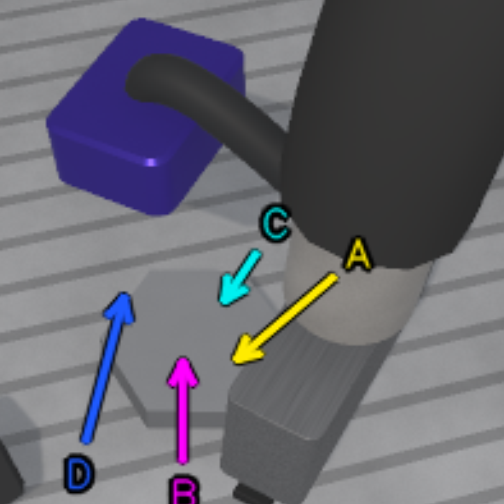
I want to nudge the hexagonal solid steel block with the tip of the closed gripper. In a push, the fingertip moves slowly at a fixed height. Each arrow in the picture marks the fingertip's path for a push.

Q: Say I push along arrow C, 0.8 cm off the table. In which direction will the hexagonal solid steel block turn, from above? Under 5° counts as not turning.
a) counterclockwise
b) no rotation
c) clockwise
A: b
